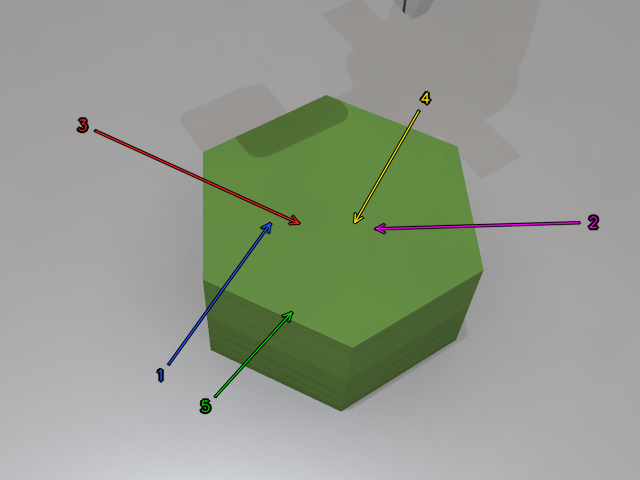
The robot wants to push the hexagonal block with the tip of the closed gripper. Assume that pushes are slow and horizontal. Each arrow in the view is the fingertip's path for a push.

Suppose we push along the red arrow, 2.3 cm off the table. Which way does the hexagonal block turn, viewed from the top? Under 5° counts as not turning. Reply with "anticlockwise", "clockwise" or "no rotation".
no rotation
